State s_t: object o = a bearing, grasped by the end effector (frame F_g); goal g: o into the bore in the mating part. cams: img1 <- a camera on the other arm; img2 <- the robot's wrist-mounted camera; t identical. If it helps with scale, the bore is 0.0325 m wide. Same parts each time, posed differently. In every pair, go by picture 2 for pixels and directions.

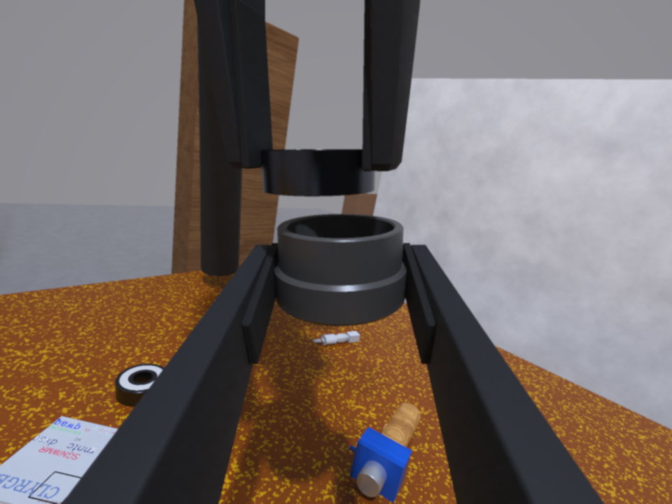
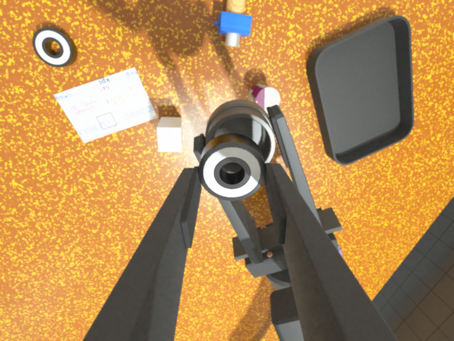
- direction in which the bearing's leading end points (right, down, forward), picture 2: [-0.01, -0.50, 0.86]
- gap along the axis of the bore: 10.8 mm

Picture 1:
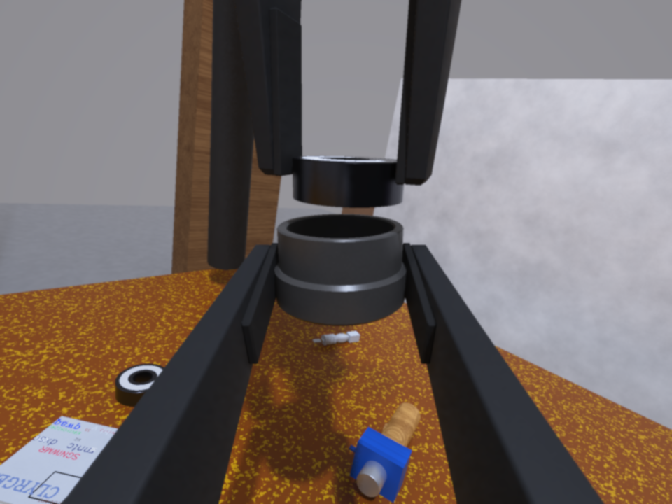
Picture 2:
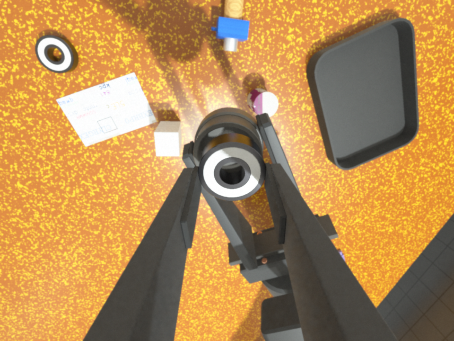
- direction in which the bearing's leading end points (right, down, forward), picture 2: [-0.02, -0.50, 0.86]
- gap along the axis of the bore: 8.2 mm

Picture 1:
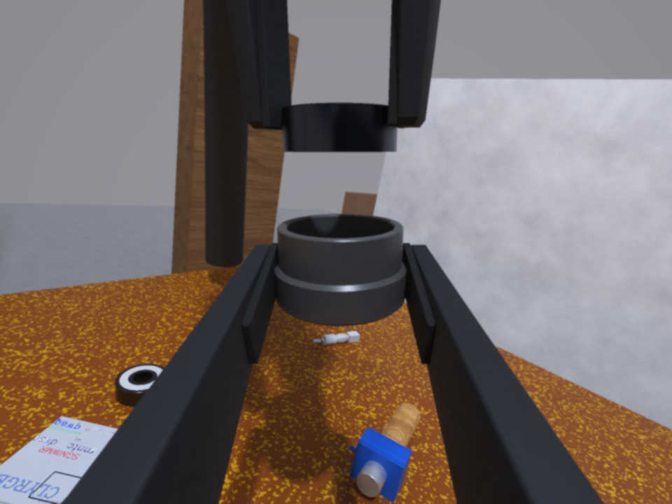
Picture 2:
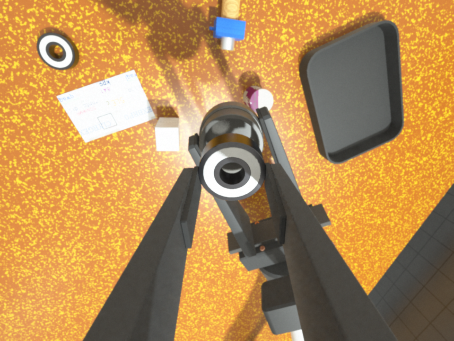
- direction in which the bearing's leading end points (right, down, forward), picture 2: [-0.02, -0.50, 0.86]
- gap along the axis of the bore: 21.4 mm
